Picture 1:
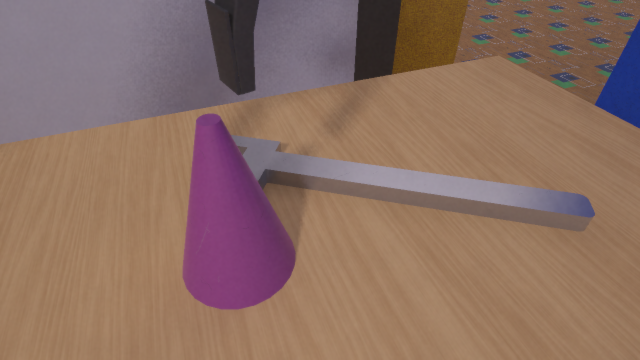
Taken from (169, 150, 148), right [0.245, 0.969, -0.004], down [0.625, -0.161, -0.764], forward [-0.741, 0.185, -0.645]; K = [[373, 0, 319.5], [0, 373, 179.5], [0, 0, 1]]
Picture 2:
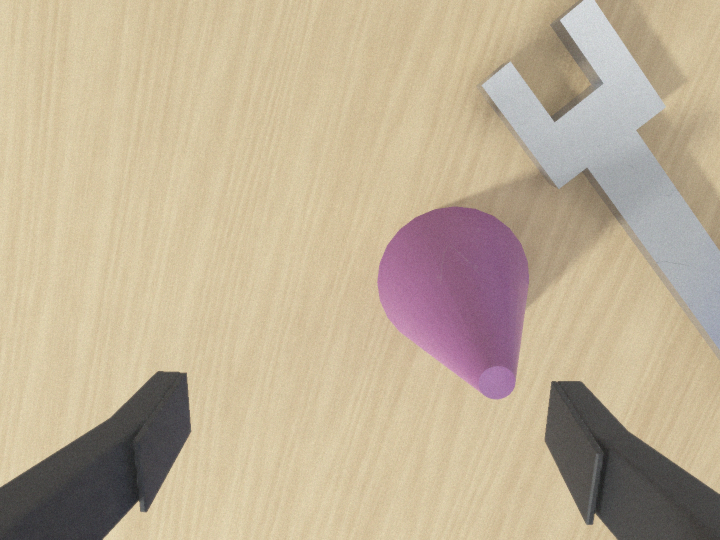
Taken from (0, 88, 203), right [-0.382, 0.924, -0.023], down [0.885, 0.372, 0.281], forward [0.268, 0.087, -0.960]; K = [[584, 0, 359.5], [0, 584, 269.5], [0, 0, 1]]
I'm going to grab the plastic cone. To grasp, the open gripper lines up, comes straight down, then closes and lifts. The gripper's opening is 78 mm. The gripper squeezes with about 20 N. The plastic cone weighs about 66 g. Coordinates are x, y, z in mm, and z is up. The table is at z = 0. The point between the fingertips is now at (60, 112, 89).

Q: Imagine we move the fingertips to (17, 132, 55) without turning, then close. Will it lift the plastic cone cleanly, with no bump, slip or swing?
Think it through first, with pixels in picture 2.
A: Open fingertips: (355, 227) and (658, 233)
Their height above the table: 55 mm
Way in: clear.
Between the pads: nothing. They close 12 mm to the side of it.
Answer: No
